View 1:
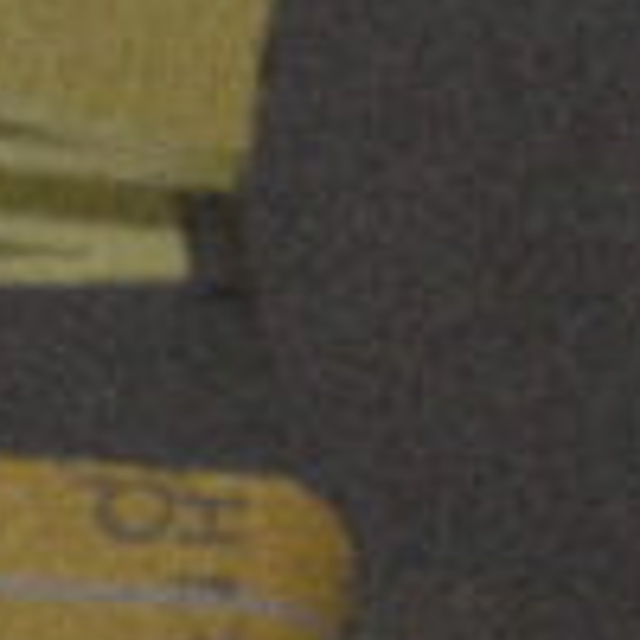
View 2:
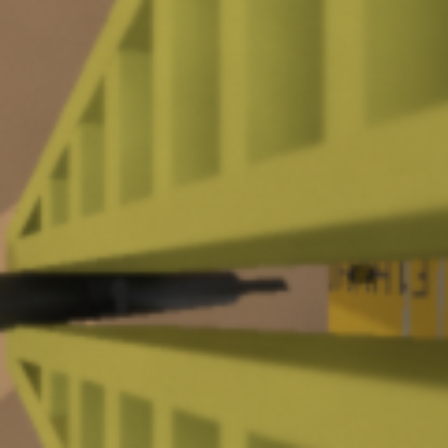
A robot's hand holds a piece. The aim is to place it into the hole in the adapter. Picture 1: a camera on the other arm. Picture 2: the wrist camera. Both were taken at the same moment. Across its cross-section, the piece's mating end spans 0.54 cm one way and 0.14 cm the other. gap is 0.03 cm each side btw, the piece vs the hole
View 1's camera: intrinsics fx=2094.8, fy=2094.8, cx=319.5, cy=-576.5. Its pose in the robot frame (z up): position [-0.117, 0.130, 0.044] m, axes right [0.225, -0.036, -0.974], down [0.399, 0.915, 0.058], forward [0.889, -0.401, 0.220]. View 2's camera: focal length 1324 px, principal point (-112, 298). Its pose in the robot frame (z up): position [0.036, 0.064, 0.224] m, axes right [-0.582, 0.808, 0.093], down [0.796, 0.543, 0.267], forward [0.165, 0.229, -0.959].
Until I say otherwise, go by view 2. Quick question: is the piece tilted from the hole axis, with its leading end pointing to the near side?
no

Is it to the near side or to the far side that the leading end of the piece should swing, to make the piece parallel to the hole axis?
near side

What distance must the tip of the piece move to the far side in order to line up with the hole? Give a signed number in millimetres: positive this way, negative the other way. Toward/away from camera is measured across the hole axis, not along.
-0.5

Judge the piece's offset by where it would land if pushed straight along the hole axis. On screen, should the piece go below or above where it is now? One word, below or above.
above

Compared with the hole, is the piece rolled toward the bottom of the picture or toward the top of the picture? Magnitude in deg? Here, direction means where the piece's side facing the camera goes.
2 degrees up

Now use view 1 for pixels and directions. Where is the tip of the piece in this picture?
(233, 384)

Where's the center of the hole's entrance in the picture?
(214, 527)

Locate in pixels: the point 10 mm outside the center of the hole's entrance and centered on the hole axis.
(226, 380)

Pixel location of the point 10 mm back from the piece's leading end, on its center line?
(218, 259)

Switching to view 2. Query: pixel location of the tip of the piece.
(274, 284)

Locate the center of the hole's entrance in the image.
(361, 274)

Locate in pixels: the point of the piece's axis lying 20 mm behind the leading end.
(121, 294)

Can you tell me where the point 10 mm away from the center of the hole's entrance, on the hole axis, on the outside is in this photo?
(281, 274)

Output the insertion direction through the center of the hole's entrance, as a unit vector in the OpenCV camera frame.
[0.98, 0.00, 0.22]

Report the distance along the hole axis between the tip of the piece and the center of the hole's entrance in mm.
10.6 mm

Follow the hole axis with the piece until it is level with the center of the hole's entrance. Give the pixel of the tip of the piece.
(358, 284)

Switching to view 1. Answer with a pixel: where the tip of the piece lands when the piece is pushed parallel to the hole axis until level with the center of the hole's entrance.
(221, 538)
